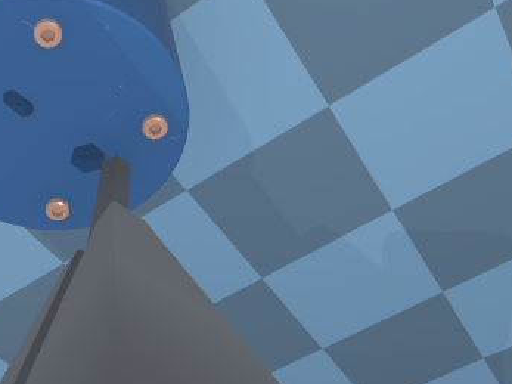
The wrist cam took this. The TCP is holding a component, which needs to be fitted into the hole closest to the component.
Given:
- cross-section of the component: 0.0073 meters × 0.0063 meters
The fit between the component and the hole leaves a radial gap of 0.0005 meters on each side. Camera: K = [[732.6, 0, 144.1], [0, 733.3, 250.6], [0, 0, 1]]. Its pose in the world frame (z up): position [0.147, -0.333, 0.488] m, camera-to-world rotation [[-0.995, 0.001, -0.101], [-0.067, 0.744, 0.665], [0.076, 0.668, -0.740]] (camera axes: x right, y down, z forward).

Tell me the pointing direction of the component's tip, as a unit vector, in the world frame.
[-0.09, 0.32, -0.94]
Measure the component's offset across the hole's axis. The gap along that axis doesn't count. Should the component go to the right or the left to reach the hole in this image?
The left
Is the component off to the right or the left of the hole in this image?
The right
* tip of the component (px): (116,170)
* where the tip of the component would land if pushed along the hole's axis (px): (115,164)
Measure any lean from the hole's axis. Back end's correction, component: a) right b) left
a
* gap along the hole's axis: 2.4 mm
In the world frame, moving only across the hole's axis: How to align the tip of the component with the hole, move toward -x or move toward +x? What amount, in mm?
+x, 6.3 mm
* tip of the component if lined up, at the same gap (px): (88,164)
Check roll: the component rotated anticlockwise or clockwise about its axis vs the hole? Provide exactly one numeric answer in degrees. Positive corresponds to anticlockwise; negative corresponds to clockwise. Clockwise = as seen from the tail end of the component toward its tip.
11.1
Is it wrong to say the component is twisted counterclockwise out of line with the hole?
No
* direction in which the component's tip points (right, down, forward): [0.00, -0.39, 0.92]
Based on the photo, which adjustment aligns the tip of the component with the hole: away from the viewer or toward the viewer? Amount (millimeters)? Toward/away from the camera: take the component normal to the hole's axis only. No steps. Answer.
toward, 1.9 mm
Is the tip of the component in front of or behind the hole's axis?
behind
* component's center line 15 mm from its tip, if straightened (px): (119,212)
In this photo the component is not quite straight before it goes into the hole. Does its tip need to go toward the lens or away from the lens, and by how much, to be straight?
Toward the lens, 19.3°
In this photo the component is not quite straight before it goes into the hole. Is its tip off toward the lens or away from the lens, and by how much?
Away from the lens, 19.3°
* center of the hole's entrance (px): (87,158)
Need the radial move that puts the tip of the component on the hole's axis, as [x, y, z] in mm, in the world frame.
[6.3, -1.5, 0.0]
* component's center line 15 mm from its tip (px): (113,191)
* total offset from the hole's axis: 6.5 mm
